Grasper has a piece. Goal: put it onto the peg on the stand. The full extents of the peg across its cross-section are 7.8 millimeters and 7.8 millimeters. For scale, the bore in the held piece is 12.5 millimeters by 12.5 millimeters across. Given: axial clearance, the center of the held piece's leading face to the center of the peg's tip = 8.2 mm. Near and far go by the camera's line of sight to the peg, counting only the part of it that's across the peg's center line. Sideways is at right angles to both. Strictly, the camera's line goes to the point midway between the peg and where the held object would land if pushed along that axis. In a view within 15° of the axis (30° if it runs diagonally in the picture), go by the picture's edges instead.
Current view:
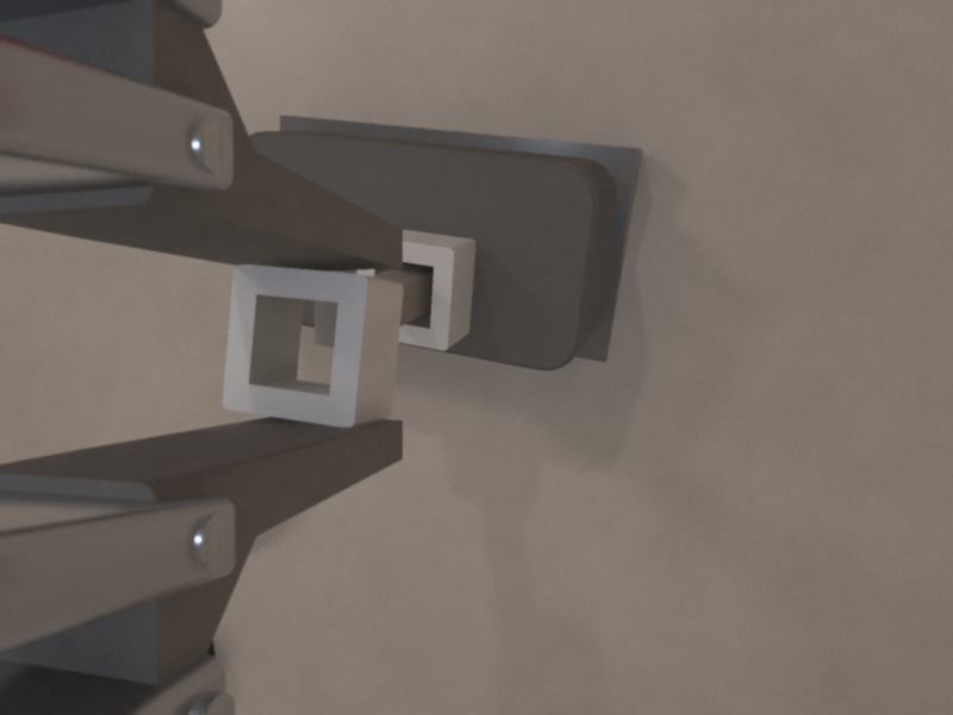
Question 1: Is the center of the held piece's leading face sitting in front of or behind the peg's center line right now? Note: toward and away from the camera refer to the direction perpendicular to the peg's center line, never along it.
In front
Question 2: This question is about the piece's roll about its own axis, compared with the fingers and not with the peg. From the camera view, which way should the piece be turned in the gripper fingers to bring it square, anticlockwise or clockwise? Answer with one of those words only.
anticlockwise
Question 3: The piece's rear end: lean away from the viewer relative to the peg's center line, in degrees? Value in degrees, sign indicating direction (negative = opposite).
-10
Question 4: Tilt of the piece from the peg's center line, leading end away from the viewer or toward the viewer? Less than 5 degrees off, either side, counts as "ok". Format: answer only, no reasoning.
Away
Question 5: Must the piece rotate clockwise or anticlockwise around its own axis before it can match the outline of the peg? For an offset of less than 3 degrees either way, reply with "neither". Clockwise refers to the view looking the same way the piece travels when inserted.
Clockwise
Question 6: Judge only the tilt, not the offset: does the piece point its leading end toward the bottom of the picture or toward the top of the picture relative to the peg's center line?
Down
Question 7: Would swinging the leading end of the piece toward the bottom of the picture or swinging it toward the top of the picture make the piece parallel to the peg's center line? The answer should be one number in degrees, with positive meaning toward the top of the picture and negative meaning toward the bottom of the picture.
+13
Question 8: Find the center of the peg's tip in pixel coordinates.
[335, 325]
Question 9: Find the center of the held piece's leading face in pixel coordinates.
[336, 344]
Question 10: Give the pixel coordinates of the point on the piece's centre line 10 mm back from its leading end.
[302, 344]
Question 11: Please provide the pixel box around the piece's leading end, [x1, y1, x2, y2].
[272, 272, 405, 419]
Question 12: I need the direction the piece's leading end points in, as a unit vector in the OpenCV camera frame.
[0.29, -0.02, 0.96]
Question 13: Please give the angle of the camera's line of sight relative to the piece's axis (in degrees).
28 degrees
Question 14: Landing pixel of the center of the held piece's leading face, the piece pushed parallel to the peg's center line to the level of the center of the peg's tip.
[362, 330]
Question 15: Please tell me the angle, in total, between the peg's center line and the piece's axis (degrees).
16 degrees
